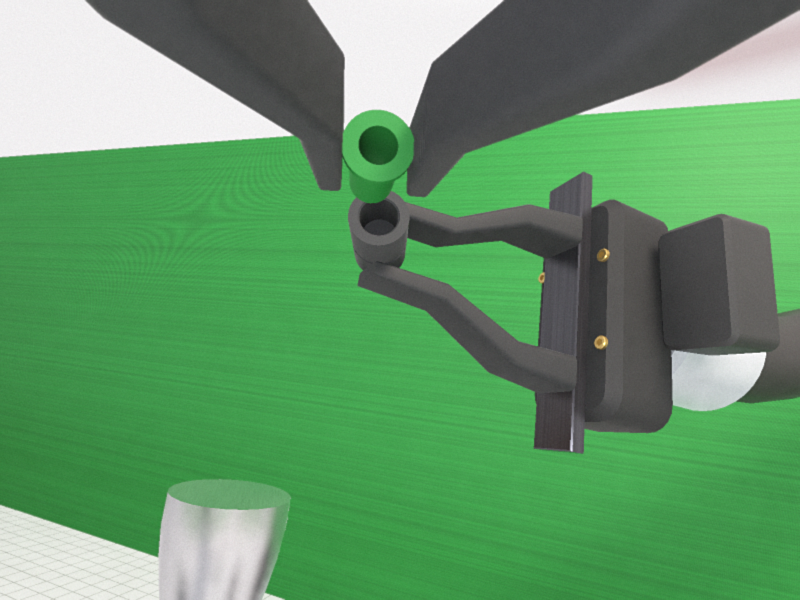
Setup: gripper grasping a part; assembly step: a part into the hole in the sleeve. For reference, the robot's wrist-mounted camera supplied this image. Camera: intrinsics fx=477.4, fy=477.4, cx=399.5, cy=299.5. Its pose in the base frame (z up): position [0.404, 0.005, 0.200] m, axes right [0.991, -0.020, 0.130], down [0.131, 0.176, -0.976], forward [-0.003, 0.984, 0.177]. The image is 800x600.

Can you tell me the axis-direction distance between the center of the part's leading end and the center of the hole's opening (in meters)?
0.020 m

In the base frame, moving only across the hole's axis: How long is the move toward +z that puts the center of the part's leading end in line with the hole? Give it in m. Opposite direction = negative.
0.000

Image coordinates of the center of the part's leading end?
(371, 181)

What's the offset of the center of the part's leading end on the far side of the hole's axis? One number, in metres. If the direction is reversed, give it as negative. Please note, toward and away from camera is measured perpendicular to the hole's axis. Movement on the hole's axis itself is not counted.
0.000

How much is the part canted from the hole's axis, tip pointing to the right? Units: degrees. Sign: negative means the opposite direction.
-5

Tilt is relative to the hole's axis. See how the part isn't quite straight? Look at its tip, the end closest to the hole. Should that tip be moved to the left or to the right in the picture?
Right

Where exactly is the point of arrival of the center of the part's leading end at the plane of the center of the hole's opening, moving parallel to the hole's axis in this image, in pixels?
(373, 215)

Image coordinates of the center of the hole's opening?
(378, 216)

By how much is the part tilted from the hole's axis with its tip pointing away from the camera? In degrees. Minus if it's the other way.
11

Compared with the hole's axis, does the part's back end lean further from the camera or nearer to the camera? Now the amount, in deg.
nearer, 11°

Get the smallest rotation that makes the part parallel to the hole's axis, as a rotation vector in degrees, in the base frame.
[-10, 0, -7]

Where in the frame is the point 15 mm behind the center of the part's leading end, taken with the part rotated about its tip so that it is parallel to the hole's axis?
(369, 148)

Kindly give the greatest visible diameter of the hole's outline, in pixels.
39 px

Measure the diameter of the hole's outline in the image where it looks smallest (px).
36 px

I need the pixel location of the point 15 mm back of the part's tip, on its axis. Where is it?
(375, 160)

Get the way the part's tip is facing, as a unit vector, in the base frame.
[-0.11, 0.99, 0.11]

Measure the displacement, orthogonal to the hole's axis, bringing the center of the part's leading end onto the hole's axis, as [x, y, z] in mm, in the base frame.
[1.7, 0.0, -0.1]

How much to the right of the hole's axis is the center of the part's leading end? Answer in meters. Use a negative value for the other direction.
-0.002

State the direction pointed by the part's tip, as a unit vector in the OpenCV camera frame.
[-0.12, 0.06, 0.99]

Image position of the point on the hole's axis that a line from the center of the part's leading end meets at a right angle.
(377, 183)
